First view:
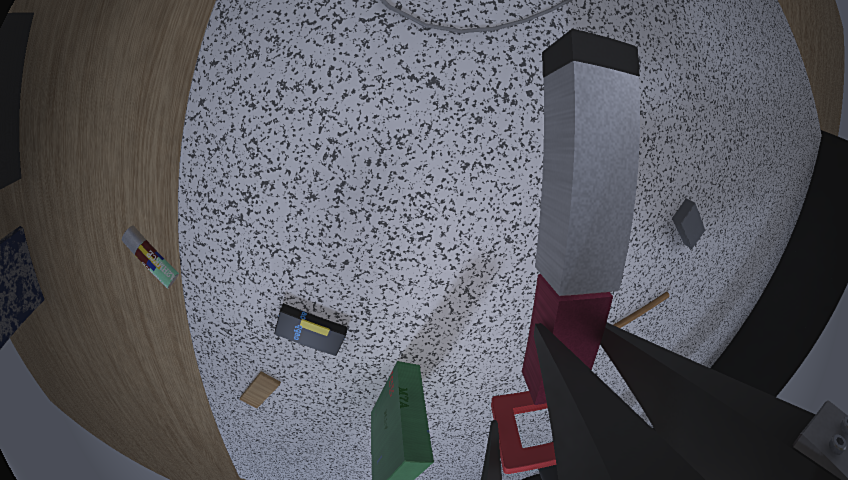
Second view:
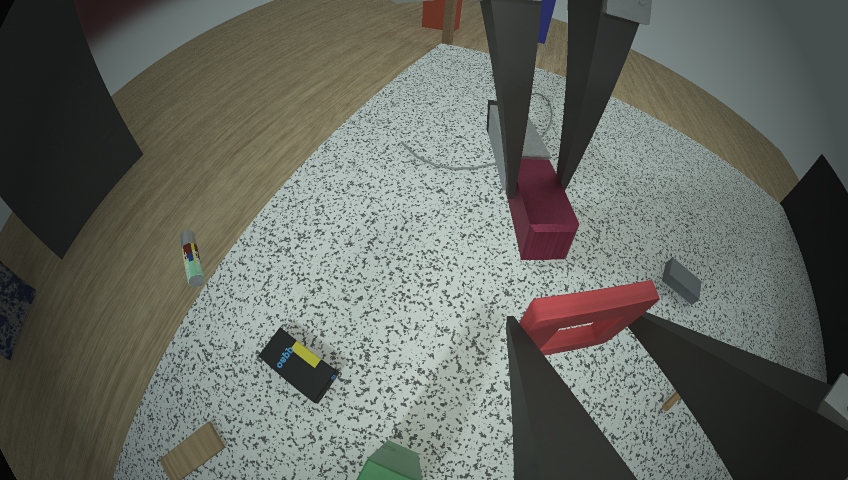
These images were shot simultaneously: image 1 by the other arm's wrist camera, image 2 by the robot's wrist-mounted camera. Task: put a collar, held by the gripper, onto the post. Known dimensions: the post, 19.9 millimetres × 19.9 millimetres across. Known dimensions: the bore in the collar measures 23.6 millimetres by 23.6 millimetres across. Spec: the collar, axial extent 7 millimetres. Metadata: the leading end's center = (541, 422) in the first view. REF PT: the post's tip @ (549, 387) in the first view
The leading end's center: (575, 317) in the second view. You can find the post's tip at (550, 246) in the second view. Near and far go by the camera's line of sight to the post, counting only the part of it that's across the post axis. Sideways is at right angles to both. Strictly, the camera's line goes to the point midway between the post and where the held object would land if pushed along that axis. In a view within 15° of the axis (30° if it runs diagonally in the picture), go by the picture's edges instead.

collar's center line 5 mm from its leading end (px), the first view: (539, 428)
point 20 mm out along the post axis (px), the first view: (539, 418)
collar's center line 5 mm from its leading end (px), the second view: (578, 330)
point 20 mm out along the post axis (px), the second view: (562, 289)
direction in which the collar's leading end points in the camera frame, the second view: [-0.06, -0.80, 0.60]
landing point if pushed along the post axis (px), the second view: (557, 253)
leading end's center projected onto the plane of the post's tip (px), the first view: (555, 380)
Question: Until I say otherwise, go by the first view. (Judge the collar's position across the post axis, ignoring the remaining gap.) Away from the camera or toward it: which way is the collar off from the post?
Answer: away
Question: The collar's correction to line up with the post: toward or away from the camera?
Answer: Toward
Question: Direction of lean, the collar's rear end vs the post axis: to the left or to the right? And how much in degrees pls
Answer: right, 1°
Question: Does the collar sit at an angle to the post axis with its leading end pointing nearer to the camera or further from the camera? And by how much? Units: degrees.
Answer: nearer, 8°
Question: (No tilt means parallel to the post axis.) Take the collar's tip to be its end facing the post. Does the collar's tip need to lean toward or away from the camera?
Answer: It needs to lean away from the camera.
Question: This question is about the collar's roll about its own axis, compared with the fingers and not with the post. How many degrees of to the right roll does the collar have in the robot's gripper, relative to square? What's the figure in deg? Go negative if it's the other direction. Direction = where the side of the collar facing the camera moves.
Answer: -2
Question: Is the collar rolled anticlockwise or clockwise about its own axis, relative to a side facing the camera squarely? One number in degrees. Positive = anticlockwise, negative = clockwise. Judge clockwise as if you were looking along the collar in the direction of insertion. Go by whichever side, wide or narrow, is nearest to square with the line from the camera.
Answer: -30
